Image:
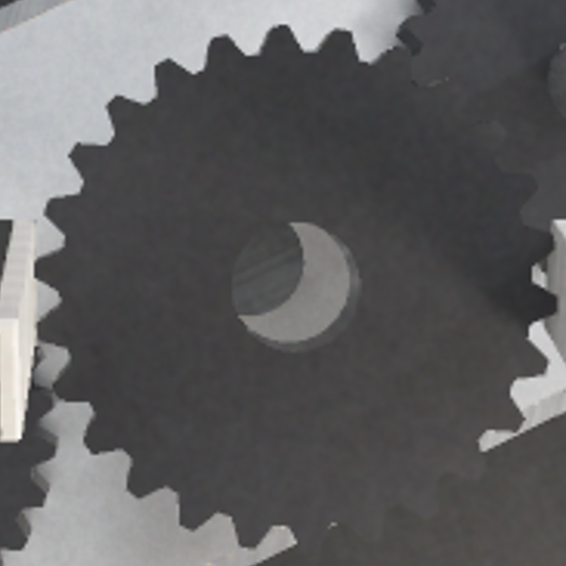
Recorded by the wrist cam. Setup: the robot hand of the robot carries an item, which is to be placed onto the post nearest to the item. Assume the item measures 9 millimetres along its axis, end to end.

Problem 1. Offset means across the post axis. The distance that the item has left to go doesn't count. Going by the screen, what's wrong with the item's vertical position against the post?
It's low

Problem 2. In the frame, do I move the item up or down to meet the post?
up
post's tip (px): (248, 260)
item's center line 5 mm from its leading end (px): (292, 284)
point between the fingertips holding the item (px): (291, 271)
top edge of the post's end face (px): (248, 205)
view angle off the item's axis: 7 degrees
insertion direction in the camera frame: [0.00, 0.10, 1.00]
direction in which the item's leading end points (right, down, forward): [0.01, 0.04, 1.00]

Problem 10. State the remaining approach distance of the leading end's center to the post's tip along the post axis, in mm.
Unclear from nearly end-on: probably 1 to 19 mm. A look from the side would help.
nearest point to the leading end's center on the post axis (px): (252, 260)
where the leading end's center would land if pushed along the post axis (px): (283, 279)
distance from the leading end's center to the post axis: 4.6 mm
